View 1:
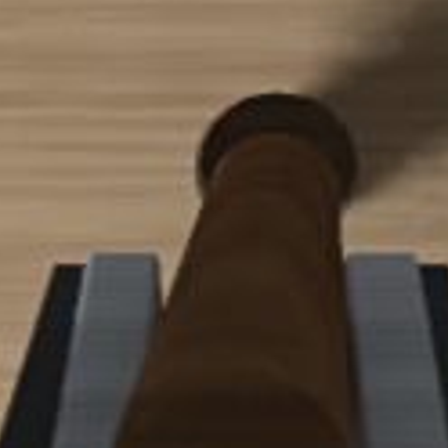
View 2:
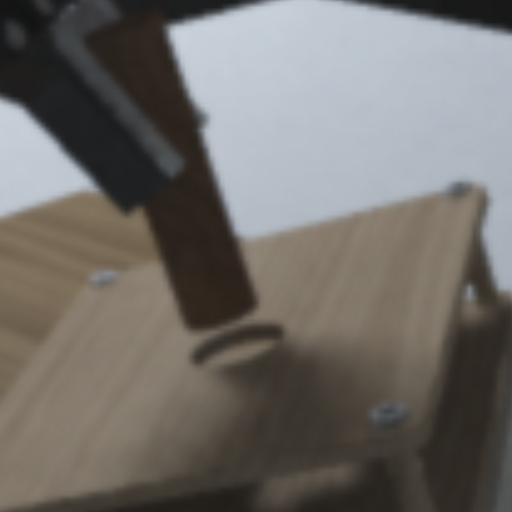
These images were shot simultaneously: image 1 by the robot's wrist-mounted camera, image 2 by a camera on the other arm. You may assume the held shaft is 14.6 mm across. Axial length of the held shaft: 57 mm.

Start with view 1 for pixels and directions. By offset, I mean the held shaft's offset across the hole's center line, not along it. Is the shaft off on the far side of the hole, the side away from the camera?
Yes
